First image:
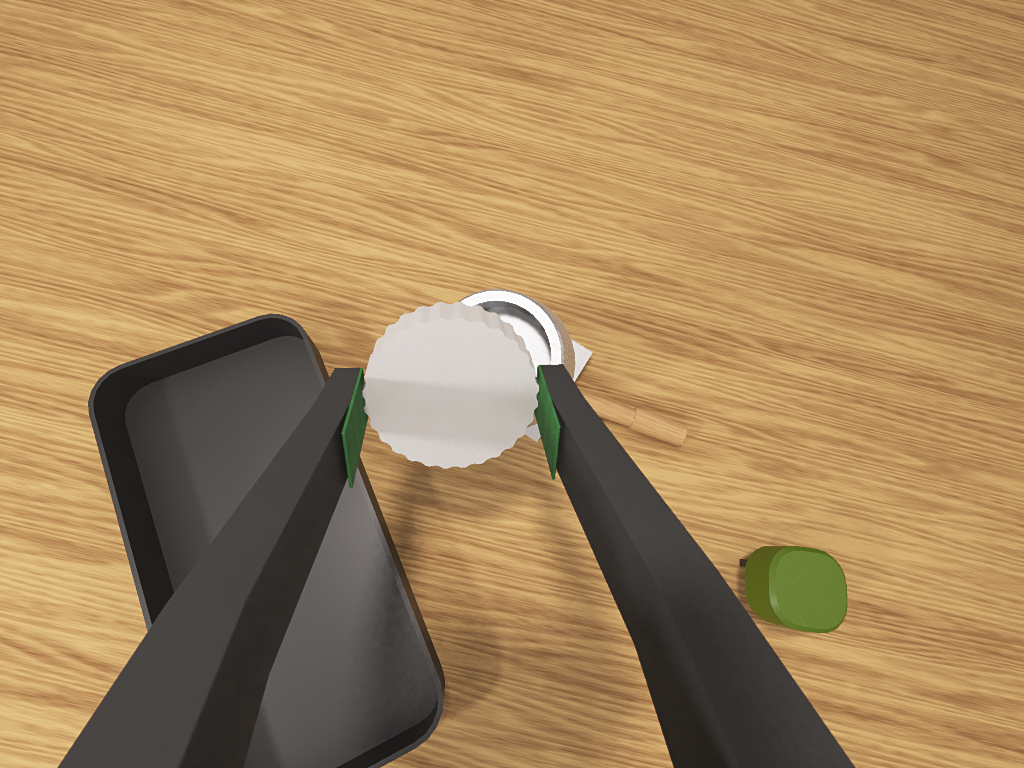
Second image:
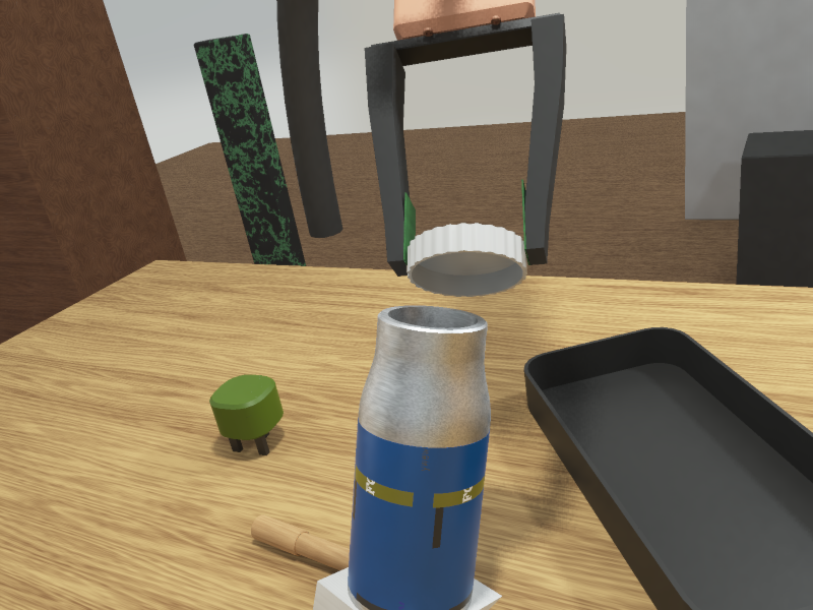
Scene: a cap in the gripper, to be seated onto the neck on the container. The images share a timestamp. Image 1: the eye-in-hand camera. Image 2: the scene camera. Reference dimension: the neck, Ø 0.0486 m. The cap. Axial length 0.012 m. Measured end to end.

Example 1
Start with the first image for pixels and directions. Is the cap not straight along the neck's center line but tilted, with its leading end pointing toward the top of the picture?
Yes
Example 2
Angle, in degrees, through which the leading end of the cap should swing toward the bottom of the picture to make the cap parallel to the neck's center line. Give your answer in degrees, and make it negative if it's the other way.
+30
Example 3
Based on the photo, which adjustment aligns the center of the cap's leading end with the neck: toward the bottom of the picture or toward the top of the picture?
Up
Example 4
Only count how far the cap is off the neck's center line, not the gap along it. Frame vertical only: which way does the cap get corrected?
Toward the top
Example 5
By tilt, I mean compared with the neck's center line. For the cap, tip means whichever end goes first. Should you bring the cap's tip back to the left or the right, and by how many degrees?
The right, 10°
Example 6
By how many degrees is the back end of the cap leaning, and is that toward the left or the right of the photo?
10°, toward the right.
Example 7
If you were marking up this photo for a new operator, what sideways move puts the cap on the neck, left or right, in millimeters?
Right, 12.0 mm
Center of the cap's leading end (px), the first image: [452, 379]
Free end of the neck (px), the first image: [495, 356]
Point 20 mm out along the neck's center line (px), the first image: [488, 352]
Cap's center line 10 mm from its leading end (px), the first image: [452, 395]
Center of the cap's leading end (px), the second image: [466, 275]
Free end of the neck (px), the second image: [432, 316]
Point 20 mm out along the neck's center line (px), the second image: [436, 272]
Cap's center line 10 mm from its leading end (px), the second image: [466, 254]
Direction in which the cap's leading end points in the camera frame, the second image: [-0.02, 0.94, -0.34]
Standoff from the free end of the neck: 18.7 mm
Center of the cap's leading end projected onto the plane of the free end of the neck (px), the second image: [463, 316]
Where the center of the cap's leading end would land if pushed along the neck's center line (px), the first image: [462, 380]
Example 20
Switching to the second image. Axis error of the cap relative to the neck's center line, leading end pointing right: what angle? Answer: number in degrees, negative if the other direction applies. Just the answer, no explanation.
+5
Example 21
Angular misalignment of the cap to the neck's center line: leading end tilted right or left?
Right
